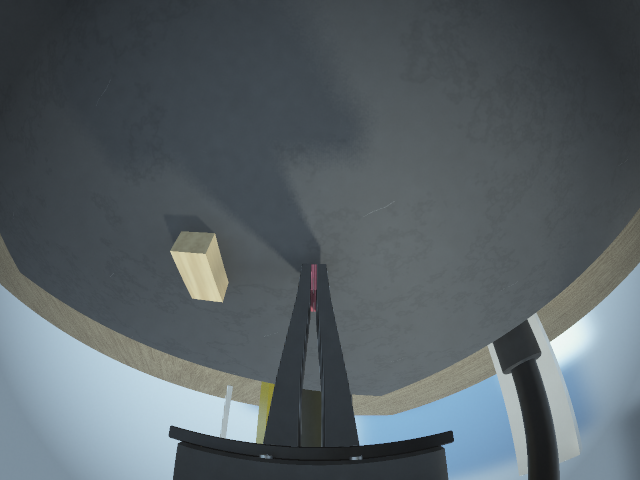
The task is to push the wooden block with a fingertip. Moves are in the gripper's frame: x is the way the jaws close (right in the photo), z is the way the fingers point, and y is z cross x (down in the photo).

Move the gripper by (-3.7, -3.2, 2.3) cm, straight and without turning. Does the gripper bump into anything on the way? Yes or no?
Yes
